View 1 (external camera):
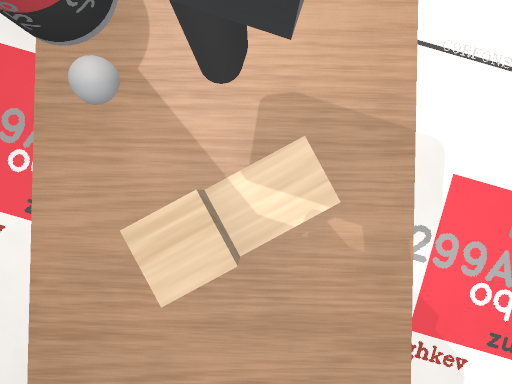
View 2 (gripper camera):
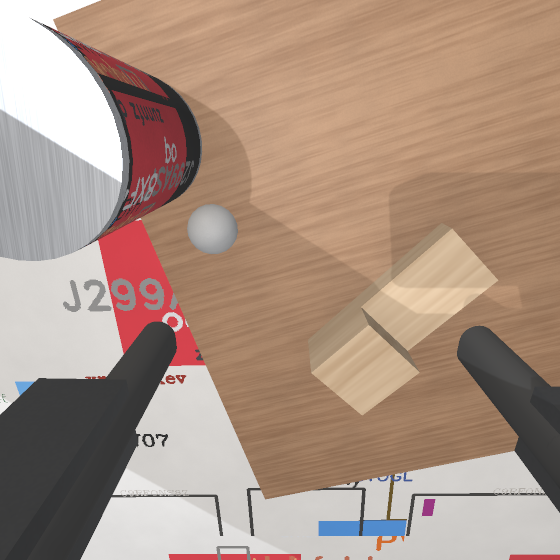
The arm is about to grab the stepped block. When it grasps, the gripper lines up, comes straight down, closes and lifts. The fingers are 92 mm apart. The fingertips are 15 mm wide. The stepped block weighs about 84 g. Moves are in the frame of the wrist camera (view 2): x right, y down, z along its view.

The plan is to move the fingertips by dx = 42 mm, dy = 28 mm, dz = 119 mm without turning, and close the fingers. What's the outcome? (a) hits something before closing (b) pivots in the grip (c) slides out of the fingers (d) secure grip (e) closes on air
d
